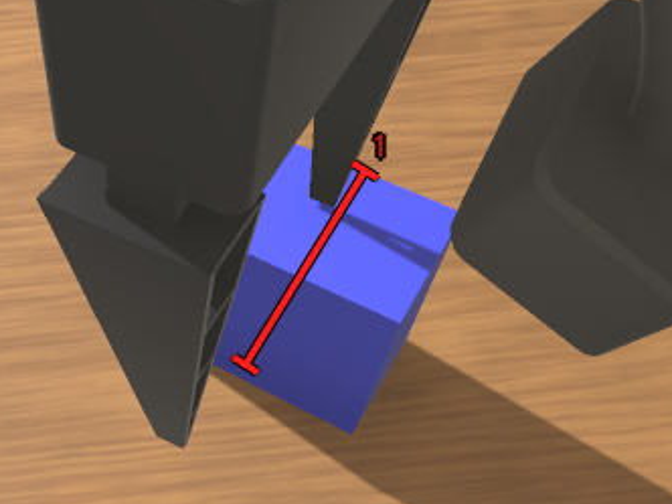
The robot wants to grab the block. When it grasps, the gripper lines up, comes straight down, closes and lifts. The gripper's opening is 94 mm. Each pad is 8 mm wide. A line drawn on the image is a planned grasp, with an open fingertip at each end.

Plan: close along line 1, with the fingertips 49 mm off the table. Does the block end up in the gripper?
Yes
